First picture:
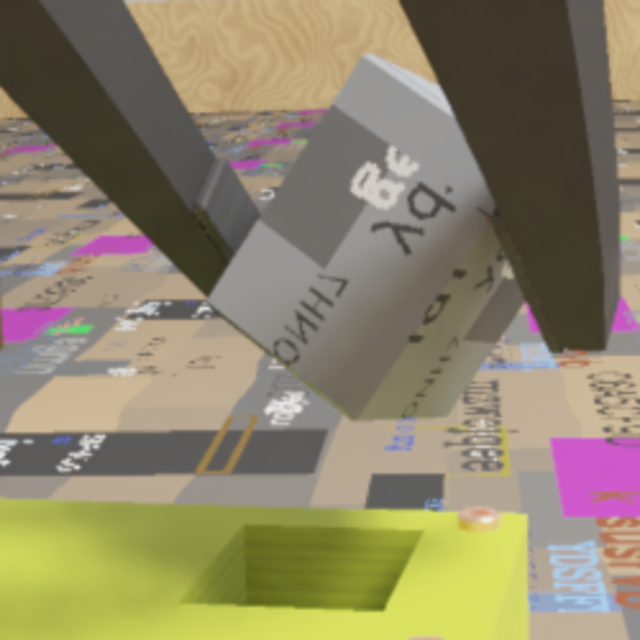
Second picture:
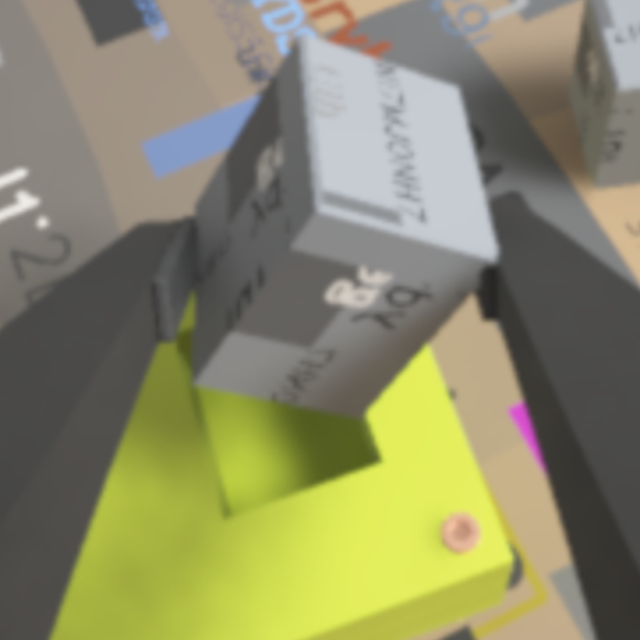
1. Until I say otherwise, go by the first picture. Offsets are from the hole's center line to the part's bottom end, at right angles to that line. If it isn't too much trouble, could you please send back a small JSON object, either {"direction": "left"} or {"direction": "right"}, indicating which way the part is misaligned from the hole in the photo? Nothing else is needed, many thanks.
{"direction": "right"}

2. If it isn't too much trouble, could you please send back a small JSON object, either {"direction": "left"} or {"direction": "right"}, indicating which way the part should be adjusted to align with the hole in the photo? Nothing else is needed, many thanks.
{"direction": "left"}

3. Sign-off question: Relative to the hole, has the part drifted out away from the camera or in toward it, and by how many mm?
Out away from the camera, 0.9 mm

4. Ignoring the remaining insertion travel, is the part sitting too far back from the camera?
Yes.

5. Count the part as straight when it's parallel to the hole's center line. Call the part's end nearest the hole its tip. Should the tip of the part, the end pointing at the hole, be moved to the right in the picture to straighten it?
Yes

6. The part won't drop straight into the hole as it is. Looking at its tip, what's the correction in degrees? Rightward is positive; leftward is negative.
+34°

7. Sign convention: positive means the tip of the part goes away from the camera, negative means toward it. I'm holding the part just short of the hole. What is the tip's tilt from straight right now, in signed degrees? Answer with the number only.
4
